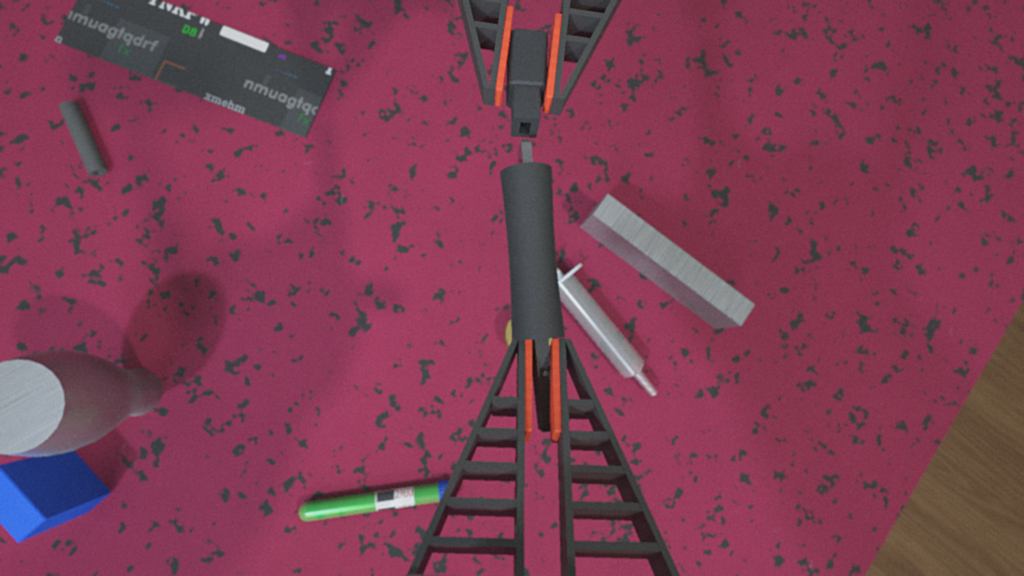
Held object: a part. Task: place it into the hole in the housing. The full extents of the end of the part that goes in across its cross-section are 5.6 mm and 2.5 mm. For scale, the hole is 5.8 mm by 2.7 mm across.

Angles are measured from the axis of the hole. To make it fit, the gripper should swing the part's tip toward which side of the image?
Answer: Right
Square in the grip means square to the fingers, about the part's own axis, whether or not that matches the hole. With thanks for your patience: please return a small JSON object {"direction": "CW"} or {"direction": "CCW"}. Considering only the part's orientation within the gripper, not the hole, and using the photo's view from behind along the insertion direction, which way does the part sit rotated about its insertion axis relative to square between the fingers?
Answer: {"direction": "CW"}
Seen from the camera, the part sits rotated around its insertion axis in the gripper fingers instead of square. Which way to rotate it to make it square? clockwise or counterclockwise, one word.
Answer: counterclockwise
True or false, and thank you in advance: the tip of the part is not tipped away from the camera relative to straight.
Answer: True
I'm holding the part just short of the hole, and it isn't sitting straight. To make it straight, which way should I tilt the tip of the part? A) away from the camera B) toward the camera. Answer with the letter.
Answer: A
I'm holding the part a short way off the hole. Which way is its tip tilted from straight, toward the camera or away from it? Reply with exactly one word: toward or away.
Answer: toward
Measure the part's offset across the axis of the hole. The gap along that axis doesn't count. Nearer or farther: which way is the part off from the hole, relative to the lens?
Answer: Farther
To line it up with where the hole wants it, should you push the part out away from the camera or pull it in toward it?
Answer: Pull in
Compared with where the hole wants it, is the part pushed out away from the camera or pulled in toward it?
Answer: Pushed out
